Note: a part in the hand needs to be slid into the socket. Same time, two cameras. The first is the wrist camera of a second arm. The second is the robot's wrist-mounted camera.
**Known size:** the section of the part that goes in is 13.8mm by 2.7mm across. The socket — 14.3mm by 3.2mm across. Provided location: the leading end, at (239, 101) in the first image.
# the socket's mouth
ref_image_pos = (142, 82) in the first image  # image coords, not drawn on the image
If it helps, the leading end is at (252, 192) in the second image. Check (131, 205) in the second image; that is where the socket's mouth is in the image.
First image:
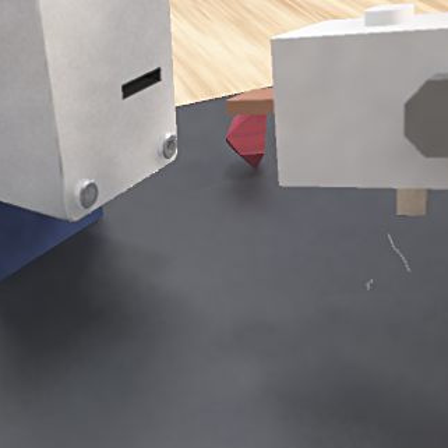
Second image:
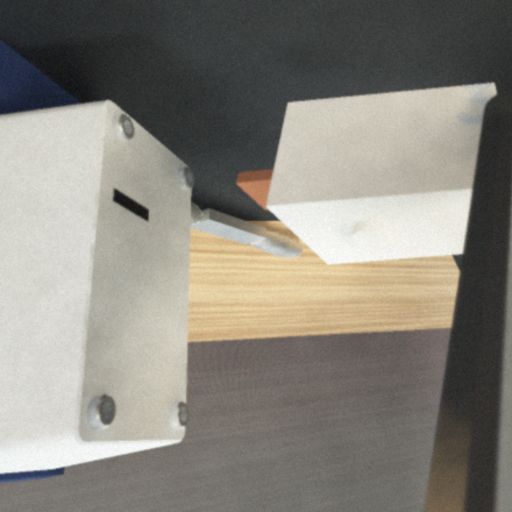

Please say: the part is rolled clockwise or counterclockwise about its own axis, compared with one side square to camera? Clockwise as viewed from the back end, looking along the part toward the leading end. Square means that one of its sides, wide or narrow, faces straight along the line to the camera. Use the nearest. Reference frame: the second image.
Clockwise
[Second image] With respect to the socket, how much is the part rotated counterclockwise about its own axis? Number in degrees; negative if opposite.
-8
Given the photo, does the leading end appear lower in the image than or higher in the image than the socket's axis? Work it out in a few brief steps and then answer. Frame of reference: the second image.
Leading end at (252, 192), socket at (131, 205)
Gap along the axis ≈ 25.5 mm
Pushed straight in, it lands at (135, 211)
Its miss has a component of 5.9 px down in the image
Scale that way ≈ 4.43 px/mm
Offset = 5.9 / 4.43 = 1.3 mm
So: Lower
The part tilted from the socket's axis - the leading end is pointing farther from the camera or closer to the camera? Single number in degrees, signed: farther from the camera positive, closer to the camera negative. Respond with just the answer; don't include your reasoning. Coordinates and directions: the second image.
11
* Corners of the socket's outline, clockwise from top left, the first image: (121, 85), (160, 66), (161, 80), (122, 100)
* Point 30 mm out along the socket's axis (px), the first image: (262, 106)
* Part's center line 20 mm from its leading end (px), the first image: (335, 98)
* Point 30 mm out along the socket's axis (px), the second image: (269, 183)
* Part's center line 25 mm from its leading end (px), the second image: (357, 183)
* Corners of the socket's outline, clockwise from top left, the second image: (113, 187), (149, 209), (148, 222), (112, 201)
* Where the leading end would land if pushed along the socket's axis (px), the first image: (137, 81)
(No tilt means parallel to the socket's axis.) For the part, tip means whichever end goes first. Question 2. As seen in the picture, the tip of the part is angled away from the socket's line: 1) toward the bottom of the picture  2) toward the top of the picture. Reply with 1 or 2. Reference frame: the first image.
1
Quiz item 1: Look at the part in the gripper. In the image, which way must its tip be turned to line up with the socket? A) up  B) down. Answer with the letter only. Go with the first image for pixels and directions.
A
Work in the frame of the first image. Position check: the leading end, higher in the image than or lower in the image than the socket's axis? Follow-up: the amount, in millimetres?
0.2 mm higher
